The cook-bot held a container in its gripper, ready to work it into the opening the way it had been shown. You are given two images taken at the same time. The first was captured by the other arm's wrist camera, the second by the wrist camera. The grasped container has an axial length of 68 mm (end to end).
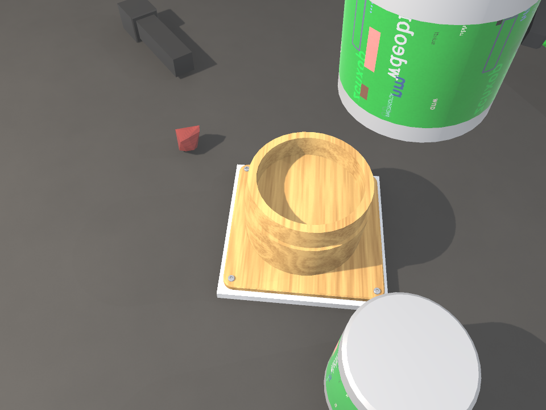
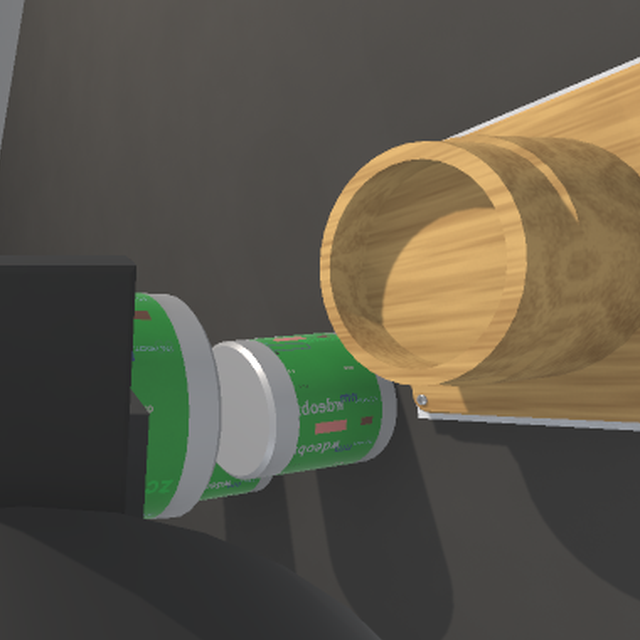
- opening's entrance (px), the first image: (311, 178)
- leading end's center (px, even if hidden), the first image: (411, 90)
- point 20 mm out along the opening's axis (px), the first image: (314, 156)
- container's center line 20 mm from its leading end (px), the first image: (422, 52)
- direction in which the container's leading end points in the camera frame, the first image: [0.05, 0.56, 0.82]
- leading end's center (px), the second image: (166, 403)
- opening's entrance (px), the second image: (404, 266)
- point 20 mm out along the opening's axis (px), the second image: (353, 268)
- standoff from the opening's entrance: 83.3 mm
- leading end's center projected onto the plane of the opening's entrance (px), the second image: (389, 378)
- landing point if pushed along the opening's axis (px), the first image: (371, 198)

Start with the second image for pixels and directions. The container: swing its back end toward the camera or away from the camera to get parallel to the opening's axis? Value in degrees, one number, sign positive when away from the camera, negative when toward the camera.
-1

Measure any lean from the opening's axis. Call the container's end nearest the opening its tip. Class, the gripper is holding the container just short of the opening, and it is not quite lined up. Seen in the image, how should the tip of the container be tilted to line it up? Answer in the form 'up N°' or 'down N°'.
up 5°

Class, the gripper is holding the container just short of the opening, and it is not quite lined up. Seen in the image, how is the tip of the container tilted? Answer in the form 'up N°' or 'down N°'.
down 5°

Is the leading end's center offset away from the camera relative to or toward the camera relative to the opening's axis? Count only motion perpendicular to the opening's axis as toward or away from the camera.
away

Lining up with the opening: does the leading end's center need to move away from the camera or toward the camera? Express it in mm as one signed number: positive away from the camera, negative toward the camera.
-10.4

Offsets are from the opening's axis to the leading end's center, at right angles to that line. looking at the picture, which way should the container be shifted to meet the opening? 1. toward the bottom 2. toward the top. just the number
2

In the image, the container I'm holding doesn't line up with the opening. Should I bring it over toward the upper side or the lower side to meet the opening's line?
upper
